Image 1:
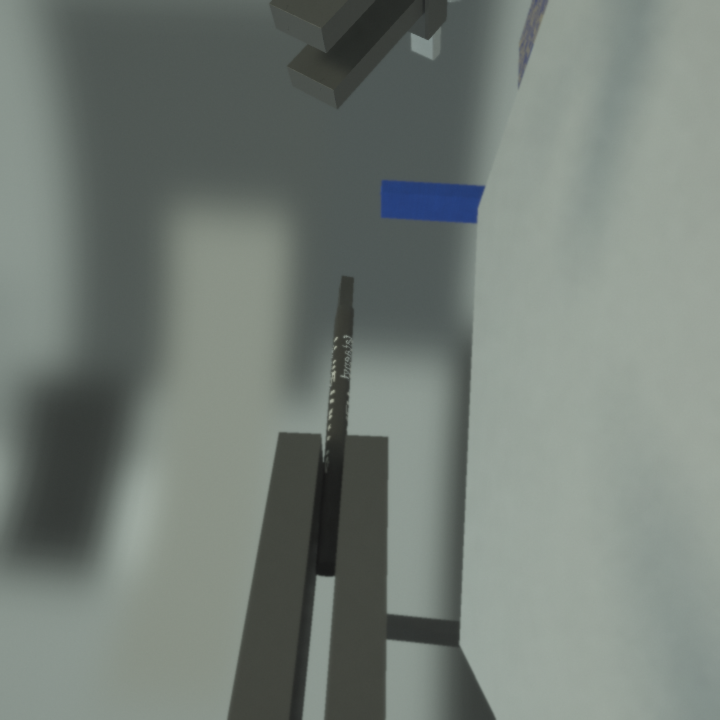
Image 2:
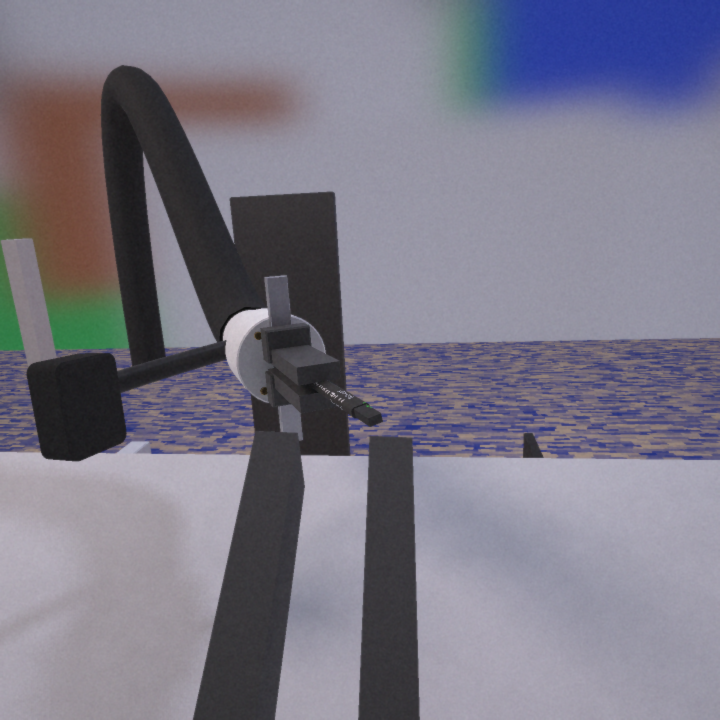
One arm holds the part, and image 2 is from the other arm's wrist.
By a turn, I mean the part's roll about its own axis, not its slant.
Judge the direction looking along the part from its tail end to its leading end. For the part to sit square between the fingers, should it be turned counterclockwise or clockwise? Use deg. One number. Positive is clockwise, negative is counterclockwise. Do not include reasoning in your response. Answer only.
-10
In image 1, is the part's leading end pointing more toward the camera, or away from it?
away
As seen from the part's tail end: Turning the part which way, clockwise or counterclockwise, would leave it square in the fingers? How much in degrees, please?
10° counterclockwise
